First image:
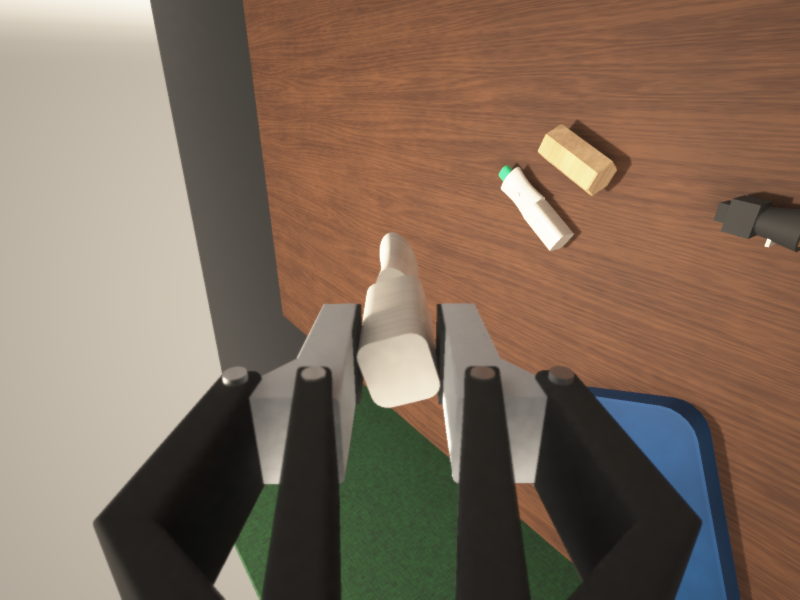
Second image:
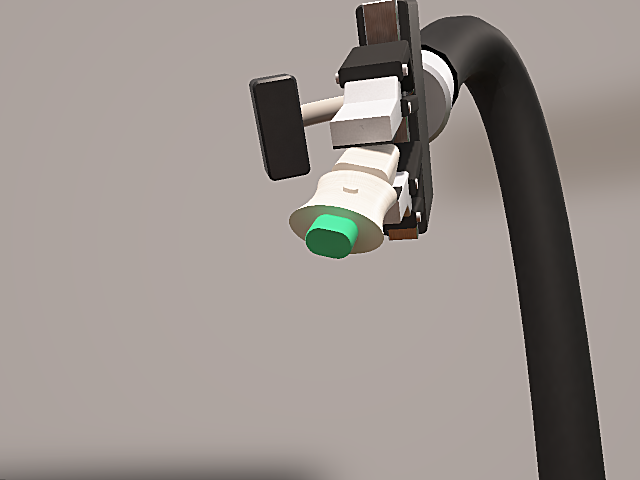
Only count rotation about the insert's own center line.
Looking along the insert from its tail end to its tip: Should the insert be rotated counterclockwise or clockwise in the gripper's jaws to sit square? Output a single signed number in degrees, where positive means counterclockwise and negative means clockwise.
-16

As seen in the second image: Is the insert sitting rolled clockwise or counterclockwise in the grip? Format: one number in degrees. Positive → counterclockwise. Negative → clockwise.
-16

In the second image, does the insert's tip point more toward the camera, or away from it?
toward

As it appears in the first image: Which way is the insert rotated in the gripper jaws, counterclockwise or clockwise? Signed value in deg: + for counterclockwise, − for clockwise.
16
